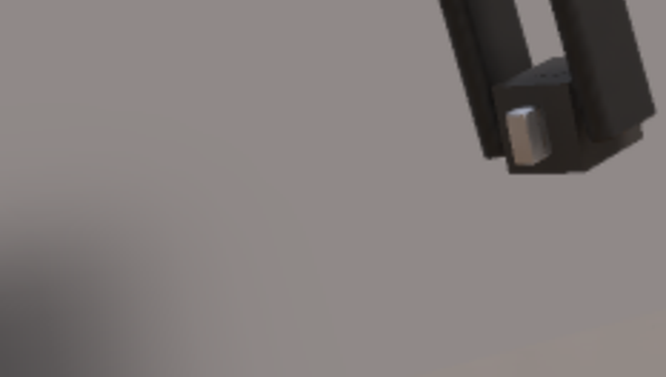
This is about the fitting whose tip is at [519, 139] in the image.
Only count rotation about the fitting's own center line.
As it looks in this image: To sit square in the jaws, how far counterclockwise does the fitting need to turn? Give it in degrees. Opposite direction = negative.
6.0

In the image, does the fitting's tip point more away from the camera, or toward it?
Toward

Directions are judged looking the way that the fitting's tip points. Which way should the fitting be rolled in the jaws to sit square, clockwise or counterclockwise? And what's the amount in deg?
Clockwise, 6.0°

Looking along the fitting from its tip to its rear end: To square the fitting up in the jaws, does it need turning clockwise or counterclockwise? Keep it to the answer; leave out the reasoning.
Counterclockwise

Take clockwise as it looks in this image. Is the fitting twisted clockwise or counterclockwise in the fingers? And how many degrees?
Clockwise, 6.0°
